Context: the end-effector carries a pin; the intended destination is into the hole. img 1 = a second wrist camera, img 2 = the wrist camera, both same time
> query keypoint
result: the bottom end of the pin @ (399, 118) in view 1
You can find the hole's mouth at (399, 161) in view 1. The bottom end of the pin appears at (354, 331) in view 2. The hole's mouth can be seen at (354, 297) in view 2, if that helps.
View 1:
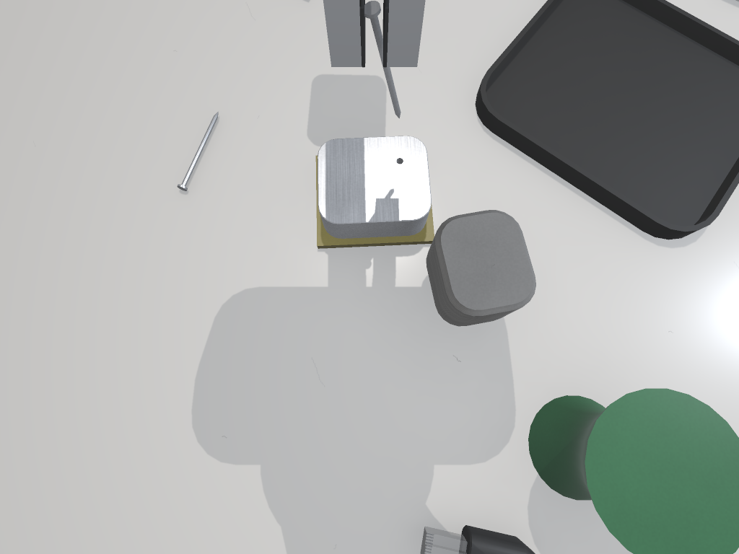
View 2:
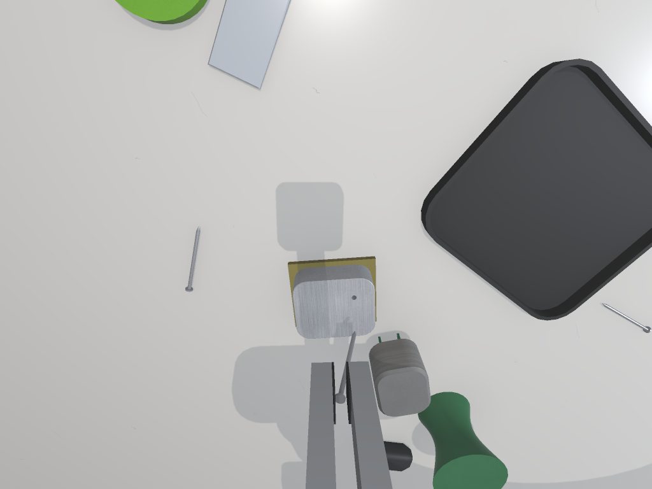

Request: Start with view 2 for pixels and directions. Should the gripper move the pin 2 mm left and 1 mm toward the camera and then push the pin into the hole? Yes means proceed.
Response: No. That move goes the wrong way. Tilt the pin's rear end 12.5 deg right and 2.1 deg away from the camera, pivoting on its tip. Shift the pin 2 mm right and 1 mm toward the camera. Then push it straight in.
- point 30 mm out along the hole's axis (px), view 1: (405, 115)
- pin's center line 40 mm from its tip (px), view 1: (374, 20)
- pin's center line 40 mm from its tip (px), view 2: (341, 392)
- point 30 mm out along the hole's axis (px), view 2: (359, 329)
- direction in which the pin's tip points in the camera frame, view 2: [0.20, -0.40, 0.90]
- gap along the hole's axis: 30 mm
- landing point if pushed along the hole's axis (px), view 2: (350, 299)
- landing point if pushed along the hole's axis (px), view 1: (395, 163)

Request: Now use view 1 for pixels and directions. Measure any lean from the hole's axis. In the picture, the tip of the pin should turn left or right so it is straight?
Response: left

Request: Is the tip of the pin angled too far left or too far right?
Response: Too far right
